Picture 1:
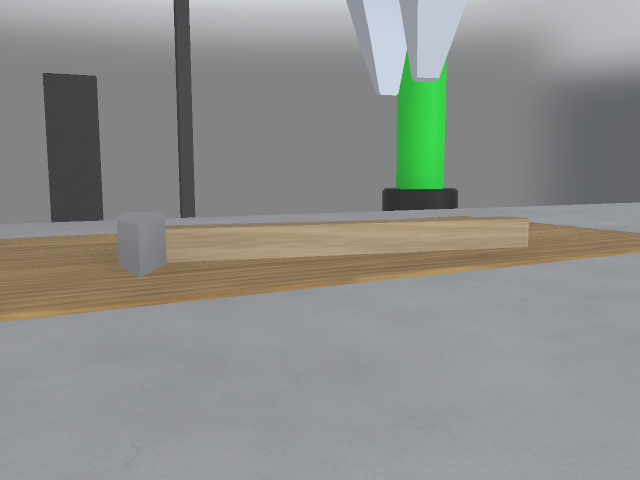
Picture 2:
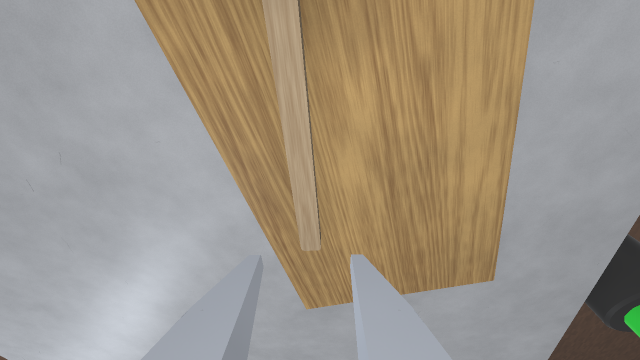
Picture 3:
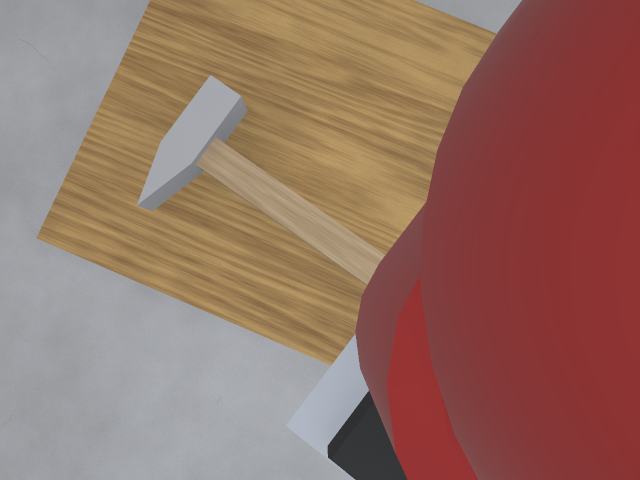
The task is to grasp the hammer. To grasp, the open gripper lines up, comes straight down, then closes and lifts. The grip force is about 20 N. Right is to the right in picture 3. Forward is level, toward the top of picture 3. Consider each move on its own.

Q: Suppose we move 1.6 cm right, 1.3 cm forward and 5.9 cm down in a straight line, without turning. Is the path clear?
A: Yes.

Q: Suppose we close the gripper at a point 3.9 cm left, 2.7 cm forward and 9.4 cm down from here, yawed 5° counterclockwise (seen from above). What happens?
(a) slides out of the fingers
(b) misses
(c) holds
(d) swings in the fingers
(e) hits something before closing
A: e

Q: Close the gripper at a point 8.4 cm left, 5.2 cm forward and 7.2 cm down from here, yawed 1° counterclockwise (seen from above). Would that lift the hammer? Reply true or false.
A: true
